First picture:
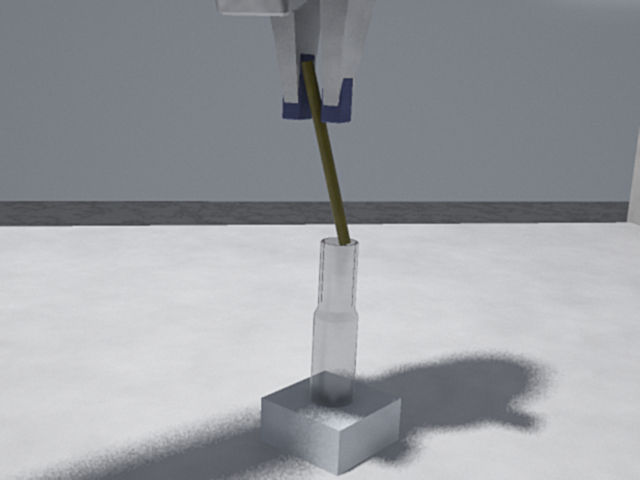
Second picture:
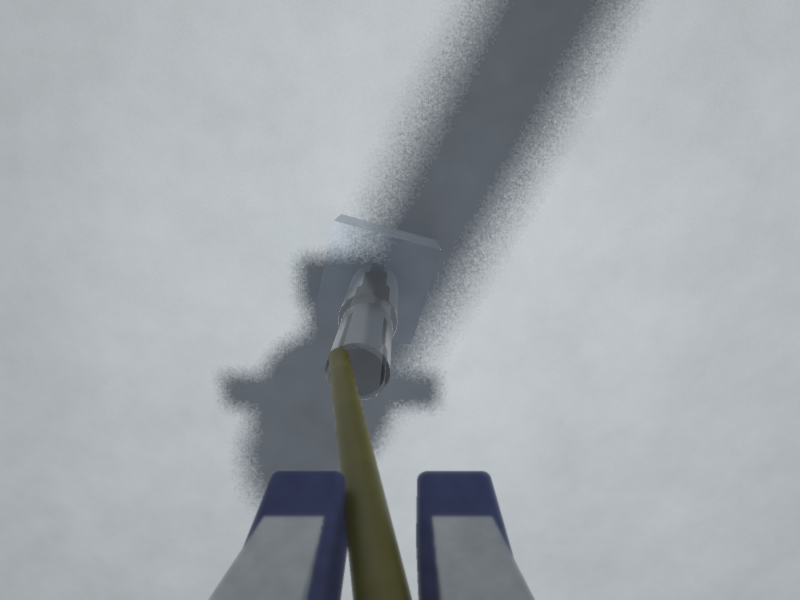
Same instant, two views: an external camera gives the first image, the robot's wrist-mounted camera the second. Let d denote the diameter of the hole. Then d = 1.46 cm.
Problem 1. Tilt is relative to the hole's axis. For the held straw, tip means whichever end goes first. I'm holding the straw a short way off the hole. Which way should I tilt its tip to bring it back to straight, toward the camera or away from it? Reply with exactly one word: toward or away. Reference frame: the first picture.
toward
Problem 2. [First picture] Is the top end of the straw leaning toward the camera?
Yes
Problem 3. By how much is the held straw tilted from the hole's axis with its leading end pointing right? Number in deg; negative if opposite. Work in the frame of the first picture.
+14
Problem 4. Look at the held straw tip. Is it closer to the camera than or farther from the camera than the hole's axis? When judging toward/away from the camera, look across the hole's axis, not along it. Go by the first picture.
closer
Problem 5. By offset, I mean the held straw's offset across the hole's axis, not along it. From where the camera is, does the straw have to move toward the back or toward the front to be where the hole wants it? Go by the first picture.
back
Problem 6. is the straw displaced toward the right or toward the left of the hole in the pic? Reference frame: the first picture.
toward the right
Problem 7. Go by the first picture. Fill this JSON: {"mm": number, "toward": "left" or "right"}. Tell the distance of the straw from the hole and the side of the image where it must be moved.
{"mm": 2.4, "toward": "left"}
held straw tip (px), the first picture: (345, 243)
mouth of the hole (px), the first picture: (339, 241)
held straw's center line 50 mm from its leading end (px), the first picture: (322, 133)
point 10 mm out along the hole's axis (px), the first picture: (340, 219)
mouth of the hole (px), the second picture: (357, 372)
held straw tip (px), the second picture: (338, 357)
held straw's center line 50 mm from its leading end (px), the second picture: (359, 471)
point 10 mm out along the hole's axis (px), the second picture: (353, 393)
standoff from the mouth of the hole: 0.8 mm
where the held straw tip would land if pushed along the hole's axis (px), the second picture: (339, 355)
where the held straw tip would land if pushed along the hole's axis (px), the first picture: (344, 245)
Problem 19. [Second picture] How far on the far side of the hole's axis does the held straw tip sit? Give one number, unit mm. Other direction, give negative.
-3.8
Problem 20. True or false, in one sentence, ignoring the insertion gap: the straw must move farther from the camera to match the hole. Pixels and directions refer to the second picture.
True, it must move farther from the camera.
